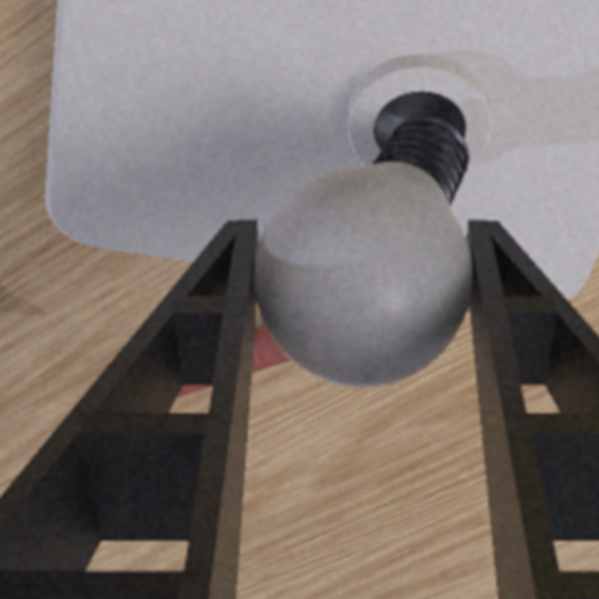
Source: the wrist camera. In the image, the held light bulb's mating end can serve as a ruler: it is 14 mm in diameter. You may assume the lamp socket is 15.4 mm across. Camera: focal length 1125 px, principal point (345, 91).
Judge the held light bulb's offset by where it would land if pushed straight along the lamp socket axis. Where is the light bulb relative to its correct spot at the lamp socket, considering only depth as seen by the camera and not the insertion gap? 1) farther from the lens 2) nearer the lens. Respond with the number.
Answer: 1

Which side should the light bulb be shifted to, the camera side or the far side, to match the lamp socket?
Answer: The camera side, 2 mm.

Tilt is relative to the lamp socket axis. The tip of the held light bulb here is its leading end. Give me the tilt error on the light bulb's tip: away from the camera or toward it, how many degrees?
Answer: Away from the camera, 2.8°

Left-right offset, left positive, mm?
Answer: -1 mm

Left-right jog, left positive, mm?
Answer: 1 mm

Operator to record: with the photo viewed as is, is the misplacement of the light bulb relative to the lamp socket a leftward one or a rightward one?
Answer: Rightward

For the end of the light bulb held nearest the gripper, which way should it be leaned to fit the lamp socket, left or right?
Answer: right

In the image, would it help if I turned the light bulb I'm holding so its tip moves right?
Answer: No

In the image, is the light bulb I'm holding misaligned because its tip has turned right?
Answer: Yes
